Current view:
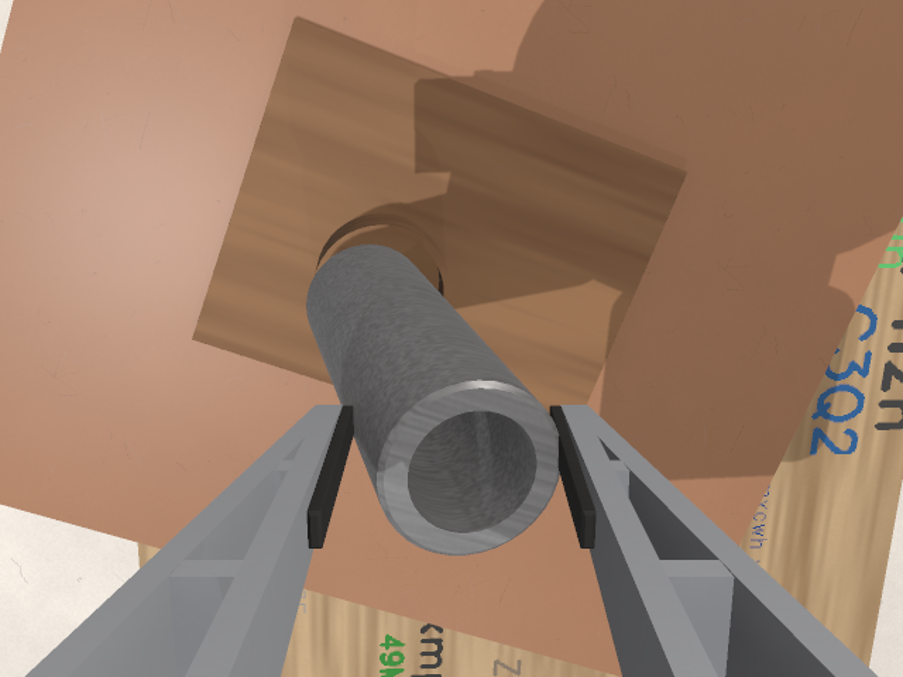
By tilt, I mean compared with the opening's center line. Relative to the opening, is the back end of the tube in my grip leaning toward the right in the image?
Yes
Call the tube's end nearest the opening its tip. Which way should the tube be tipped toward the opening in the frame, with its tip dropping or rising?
dropping
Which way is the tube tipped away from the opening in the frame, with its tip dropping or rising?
rising
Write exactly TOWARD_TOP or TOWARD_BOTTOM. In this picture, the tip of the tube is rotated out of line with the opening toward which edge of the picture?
TOWARD_TOP
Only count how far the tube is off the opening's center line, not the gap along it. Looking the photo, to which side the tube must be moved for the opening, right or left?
Right
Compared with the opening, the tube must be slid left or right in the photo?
Right
